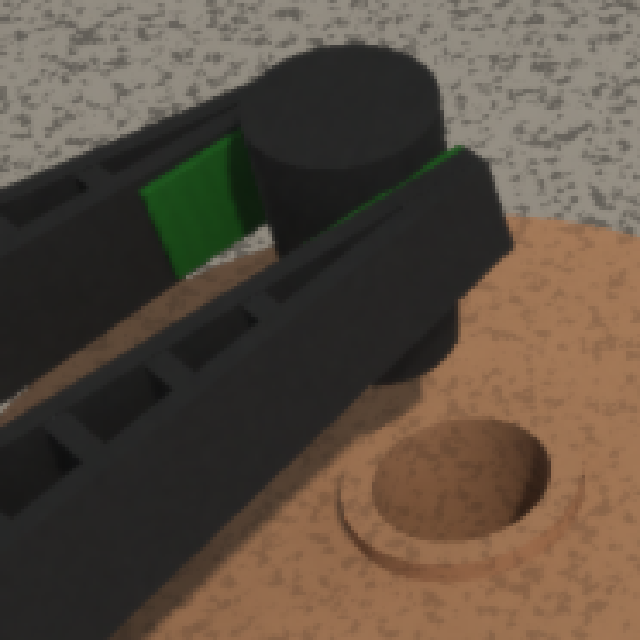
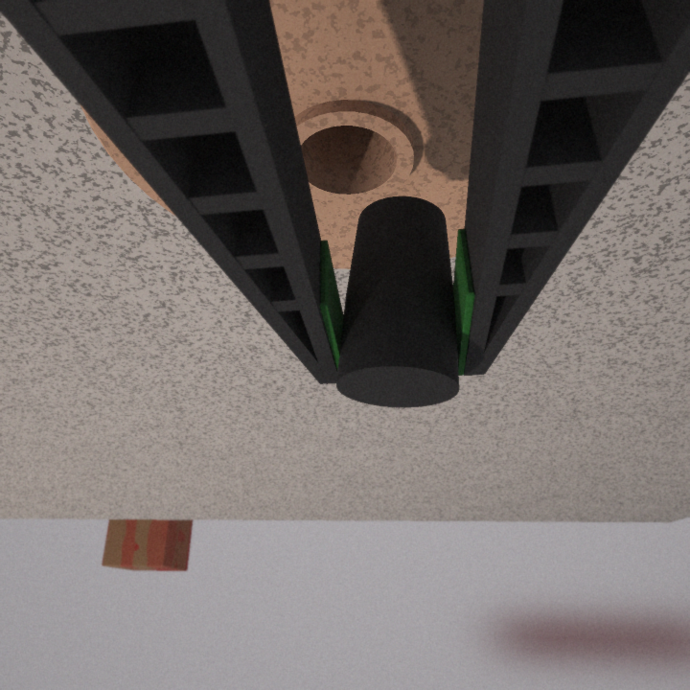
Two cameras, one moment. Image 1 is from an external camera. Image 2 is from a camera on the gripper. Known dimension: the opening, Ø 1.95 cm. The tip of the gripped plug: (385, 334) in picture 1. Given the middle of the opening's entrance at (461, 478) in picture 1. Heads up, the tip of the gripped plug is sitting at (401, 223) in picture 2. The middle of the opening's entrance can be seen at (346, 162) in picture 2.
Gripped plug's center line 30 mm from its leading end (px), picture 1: (343, 120)
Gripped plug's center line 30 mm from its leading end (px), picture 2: (397, 377)
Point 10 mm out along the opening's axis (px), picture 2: (346, 204)
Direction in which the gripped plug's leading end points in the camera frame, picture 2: [0.06, -0.92, 0.40]
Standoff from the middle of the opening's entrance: 15 mm
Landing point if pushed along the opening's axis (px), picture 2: (399, 159)
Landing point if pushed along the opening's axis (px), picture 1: (407, 432)

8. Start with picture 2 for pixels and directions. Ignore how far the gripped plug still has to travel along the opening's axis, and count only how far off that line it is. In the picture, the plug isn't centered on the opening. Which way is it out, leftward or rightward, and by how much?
Rightward, 10 mm

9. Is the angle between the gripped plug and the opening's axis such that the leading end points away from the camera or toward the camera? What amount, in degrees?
0 degrees

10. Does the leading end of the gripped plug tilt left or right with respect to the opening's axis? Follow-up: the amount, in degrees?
Right, 3 degrees

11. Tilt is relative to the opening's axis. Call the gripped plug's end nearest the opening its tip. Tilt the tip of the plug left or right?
Left
